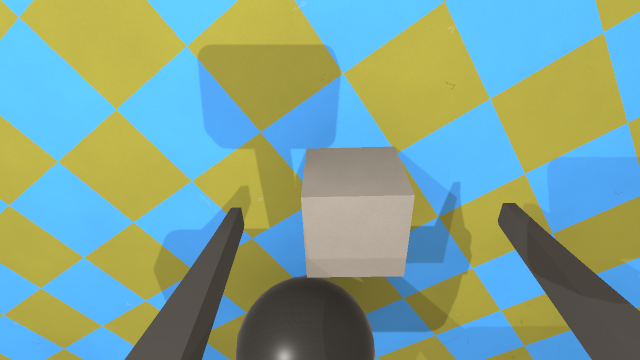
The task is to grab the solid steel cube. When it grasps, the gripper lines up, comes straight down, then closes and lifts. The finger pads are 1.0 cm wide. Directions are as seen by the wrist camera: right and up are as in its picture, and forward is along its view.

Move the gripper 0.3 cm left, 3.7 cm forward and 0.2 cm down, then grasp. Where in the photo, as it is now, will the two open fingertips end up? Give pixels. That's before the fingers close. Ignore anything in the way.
(254, 211) and (454, 207)

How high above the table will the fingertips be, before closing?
0.9 cm

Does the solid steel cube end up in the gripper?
Yes
